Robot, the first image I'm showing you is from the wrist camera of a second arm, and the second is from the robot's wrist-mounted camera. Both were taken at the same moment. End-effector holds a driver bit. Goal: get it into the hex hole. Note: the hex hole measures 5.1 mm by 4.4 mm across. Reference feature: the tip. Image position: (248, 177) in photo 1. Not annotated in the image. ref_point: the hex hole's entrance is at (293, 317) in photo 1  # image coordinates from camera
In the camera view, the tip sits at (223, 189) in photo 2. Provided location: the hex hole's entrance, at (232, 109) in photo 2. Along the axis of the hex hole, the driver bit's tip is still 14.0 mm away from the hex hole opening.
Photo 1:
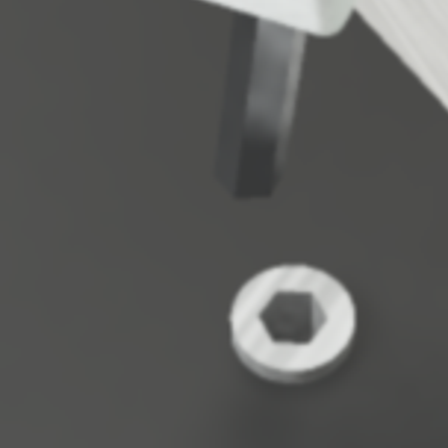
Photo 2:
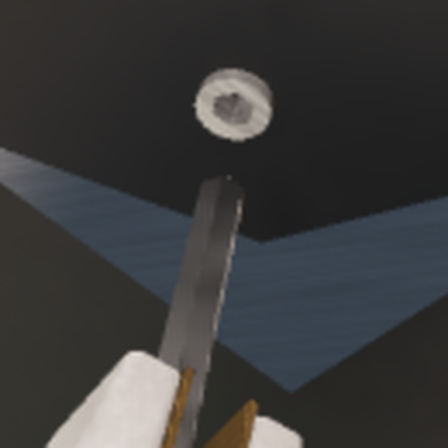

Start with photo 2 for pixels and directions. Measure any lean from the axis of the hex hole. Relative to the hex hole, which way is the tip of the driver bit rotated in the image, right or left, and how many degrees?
Left, 4 degrees
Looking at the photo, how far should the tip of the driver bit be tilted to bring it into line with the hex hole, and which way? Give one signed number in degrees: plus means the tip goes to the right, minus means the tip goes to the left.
4°
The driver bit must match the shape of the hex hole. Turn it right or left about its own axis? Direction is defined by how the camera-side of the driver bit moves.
right
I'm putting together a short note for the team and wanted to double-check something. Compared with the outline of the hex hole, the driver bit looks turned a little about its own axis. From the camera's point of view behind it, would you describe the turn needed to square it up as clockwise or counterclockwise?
Clockwise
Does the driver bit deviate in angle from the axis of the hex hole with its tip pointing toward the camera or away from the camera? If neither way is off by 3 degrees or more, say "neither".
toward
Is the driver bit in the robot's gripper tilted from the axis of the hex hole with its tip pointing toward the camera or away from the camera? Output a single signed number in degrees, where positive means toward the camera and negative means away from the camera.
+6
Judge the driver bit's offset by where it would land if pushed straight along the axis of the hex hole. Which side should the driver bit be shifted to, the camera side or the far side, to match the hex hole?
The far side, 3.2 mm.
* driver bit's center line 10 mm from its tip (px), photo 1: (262, 76)
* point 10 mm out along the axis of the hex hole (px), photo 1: (292, 235)
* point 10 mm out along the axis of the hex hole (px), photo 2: (210, 176)
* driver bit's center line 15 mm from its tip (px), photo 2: (189, 336)
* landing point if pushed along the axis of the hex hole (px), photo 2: (253, 93)
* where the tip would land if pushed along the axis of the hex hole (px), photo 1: (251, 294)
